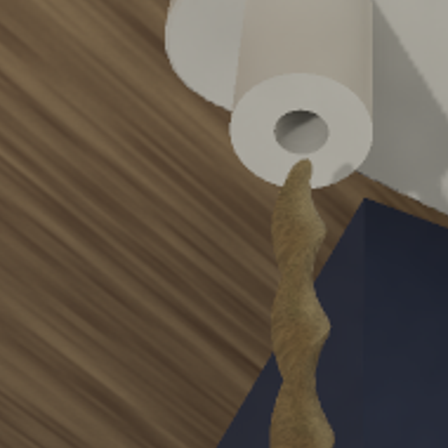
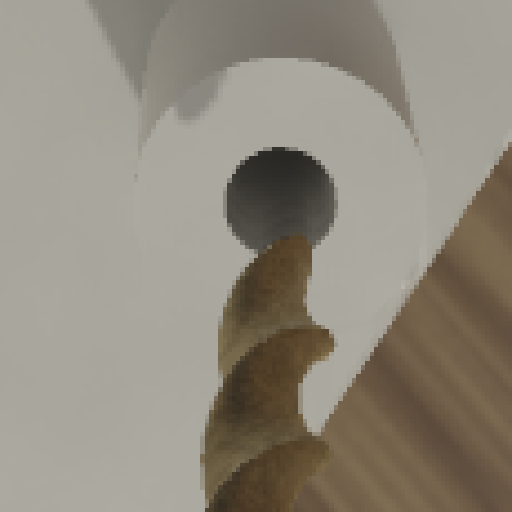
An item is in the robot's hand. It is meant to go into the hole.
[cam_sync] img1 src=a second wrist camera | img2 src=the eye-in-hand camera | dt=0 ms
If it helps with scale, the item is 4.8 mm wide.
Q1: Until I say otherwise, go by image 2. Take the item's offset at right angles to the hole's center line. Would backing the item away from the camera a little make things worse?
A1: Yes
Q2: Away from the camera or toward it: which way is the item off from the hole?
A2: away
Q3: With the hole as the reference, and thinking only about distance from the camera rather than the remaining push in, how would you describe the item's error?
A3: Further from the camera than the target
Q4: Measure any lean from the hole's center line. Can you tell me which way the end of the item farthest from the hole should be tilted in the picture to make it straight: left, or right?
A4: Right
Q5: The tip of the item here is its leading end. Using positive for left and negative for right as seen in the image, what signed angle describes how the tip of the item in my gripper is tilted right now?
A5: -3°
